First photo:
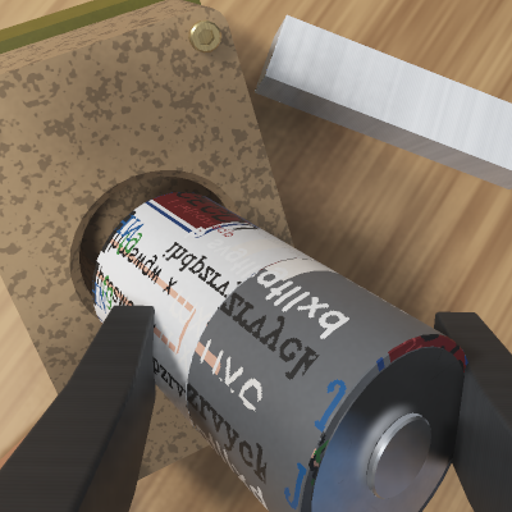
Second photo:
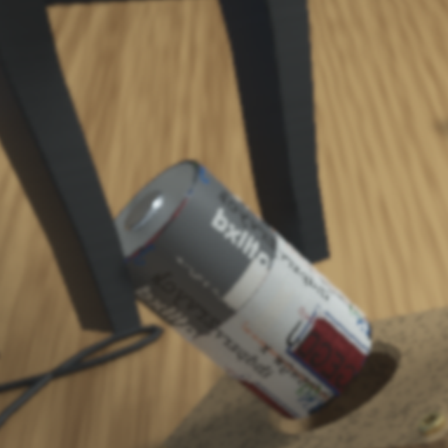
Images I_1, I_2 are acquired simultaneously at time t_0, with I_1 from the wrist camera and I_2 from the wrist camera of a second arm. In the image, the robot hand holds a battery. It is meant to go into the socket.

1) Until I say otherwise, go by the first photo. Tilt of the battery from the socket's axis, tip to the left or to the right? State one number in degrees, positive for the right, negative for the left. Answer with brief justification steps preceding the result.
Tip at (167, 268)
50 mm back along its center line: (338, 405)
If it were straight, that would be at (238, 434)
The difference has a component of 105.3 px to the right
At about 7.27 px/mm, that's 105.3 / 7.27 = 14.5 mm
Its back end leans asin(14.5 / 50) = 17° that way, so its tip points to the left
=> -17

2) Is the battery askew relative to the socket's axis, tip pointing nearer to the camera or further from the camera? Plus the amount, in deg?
Nearer, 8 degrees
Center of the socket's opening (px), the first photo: (162, 255)
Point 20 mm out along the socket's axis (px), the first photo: (181, 300)
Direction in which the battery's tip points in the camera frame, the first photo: [-0.60, -0.23, 0.77]
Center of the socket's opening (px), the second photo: (334, 385)
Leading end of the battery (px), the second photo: (322, 365)
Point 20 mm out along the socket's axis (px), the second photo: (298, 322)
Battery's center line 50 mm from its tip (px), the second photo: (181, 242)
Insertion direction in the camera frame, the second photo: [0.42, 0.84, 0.35]
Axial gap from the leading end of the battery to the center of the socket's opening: 6.5 mm
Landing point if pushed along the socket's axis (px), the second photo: (334, 385)
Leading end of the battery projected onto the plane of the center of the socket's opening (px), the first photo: (162, 255)
